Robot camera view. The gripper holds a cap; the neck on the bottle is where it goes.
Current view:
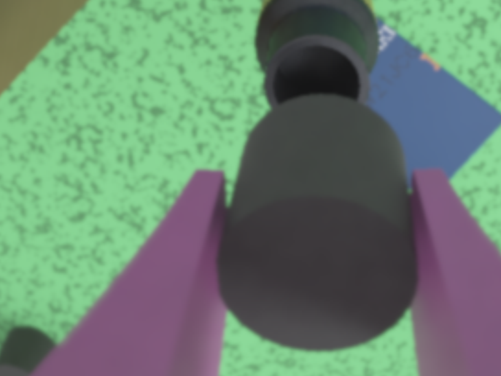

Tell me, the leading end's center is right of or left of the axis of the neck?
right
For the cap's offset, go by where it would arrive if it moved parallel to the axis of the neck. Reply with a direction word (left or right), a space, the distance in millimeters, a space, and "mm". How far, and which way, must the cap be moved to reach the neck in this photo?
left 0.9 mm
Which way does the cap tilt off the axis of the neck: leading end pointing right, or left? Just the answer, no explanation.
right
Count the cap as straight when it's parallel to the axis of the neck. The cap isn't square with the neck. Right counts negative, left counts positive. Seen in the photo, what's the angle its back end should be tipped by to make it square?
-2°
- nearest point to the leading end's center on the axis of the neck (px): (316, 146)
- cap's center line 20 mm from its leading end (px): (317, 261)
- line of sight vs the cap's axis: 31°
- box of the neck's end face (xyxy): [263, 36, 370, 134]
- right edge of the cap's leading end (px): (405, 168)
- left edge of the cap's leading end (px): (241, 166)
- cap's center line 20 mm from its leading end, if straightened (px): (324, 255)
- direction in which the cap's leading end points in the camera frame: [0.04, -0.42, 0.91]
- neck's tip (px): (316, 86)
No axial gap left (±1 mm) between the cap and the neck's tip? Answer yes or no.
no
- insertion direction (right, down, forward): [0.00, -0.38, 0.92]
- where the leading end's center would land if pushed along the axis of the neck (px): (322, 105)
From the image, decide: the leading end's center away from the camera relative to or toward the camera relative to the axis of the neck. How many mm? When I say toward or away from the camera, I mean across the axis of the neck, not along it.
away, 3.2 mm
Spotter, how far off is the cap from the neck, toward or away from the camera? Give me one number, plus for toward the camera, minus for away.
-3.2 mm
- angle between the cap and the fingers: 3°
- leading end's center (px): (323, 167)
